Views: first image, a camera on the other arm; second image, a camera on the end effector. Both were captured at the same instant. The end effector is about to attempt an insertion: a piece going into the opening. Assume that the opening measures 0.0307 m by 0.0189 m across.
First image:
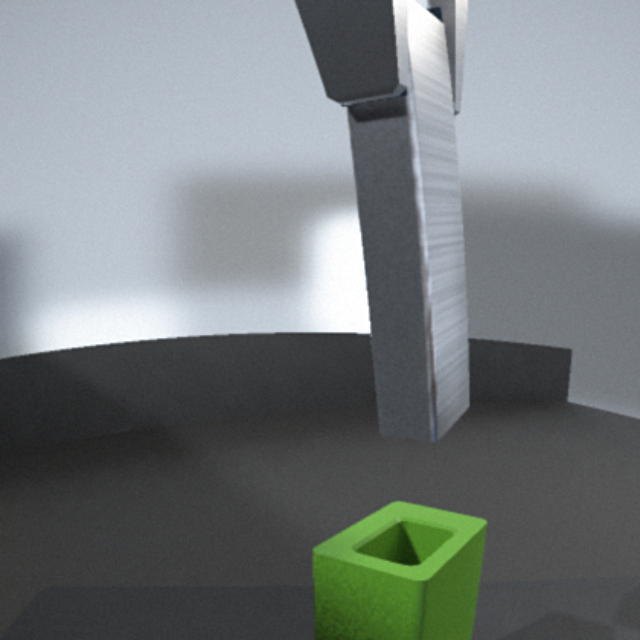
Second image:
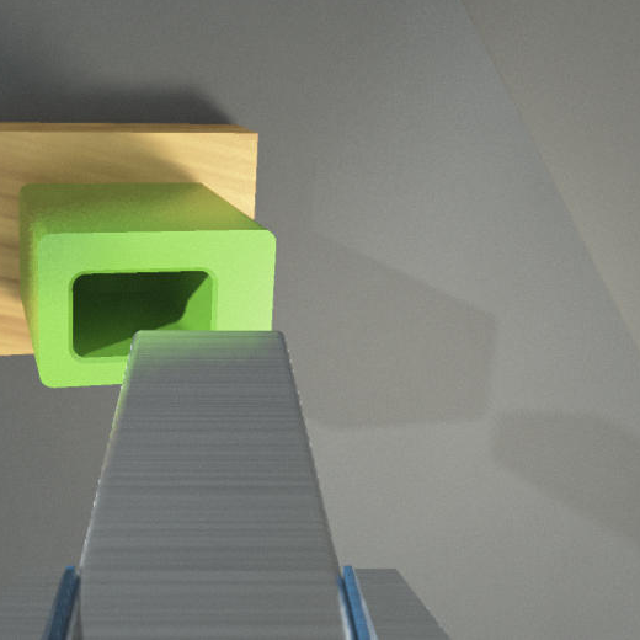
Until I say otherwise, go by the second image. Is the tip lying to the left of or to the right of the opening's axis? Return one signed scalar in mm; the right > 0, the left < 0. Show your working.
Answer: Tip at [209, 372], opening at [144, 315]
Gap along the axis ≈ 34.0 mm
Pushed straight in, it lands at [171, 319]
Its miss has a component of 27.7 px to the right
Scale that way ≈ 4.53 px/mm
Offset = 27.7 / 4.53 = 6.1 mm
Answer: 6.1

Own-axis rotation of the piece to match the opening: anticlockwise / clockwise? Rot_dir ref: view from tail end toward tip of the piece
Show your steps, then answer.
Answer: Across its tip, its midline runs from [133, 372] to [285, 372]
Matched to the opening, that would run from [133, 369] to [284, 374]
So it's rolled about 2° anticlockwise
Answer: Clockwise

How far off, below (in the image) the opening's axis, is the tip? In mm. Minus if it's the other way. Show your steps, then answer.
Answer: Tip at [209, 372], opening at [144, 315]
Gap along the axis ≈ 34.0 mm
Pushed straight in, it lands at [171, 319]
Its miss has a component of 5.6 px toward the bottom of the picture
Scale that way ≈ 4.39 px/mm
Offset = 5.6 / 4.39 = 1.3 mm
Answer: 1.3
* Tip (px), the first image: [427, 418]
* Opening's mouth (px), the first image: [407, 538]
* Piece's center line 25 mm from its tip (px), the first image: [422, 329]
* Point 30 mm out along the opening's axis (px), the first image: [413, 435]
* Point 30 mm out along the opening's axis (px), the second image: [172, 361]
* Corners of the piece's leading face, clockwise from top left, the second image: [132, 330], [285, 330], [284, 413], [134, 413]
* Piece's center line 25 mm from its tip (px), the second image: [209, 424]
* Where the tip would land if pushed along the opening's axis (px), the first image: [419, 532]

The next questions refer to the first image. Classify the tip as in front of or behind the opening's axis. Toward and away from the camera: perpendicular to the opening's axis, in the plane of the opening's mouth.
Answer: Behind

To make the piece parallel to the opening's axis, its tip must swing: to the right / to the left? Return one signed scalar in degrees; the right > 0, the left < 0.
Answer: -6

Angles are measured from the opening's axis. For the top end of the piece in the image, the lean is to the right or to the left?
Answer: left
